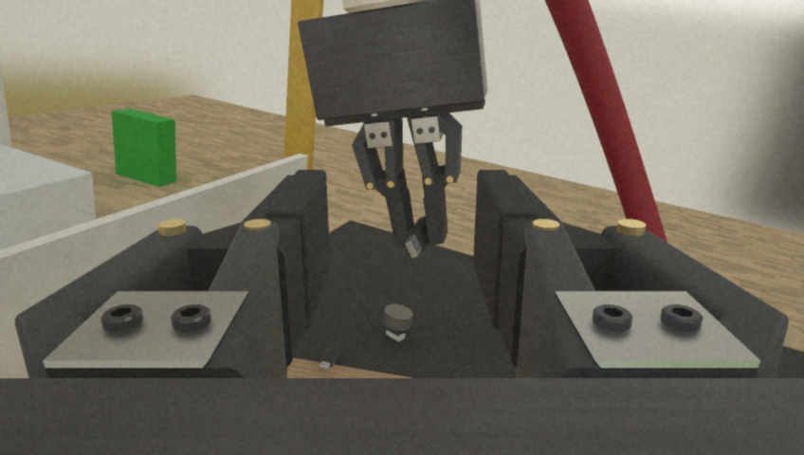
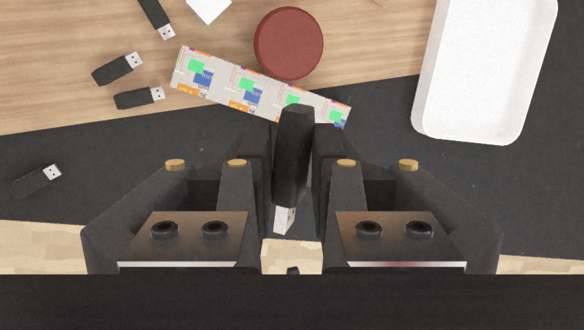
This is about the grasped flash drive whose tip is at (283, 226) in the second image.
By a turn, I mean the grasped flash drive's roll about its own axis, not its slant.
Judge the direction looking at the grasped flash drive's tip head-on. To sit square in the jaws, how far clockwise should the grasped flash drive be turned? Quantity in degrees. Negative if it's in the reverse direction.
+18.2
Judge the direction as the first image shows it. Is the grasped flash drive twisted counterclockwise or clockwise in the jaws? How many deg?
counterclockwise, 18.2°
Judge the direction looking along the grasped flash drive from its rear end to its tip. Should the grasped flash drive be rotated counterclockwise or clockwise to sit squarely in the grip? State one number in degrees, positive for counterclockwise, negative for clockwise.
+18.2
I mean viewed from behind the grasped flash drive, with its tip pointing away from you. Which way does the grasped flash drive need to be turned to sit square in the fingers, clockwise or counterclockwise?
counterclockwise
